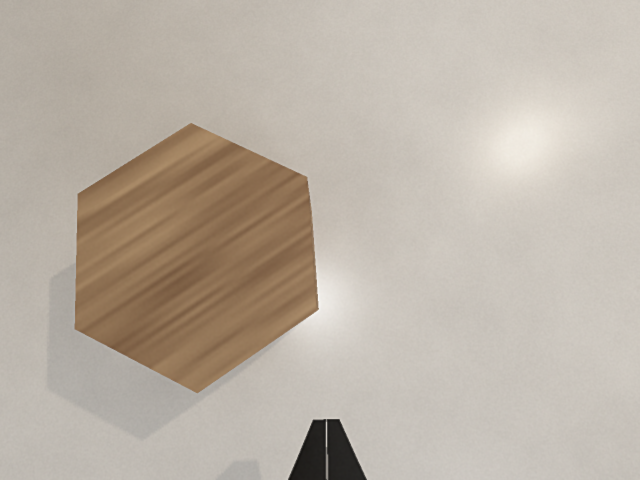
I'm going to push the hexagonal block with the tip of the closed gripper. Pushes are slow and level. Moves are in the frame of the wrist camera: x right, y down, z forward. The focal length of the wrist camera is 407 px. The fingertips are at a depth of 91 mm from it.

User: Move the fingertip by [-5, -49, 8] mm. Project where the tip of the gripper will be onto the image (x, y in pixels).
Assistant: [306, 227]

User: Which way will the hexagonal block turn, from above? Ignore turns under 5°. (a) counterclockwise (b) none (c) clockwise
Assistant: a

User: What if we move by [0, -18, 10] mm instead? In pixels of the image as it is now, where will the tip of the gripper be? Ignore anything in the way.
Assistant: [326, 353]

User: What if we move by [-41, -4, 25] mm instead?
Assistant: [182, 387]

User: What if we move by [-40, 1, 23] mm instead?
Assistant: [181, 407]

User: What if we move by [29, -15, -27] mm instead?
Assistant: [510, 438]

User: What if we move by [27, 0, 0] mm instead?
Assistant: [447, 446]
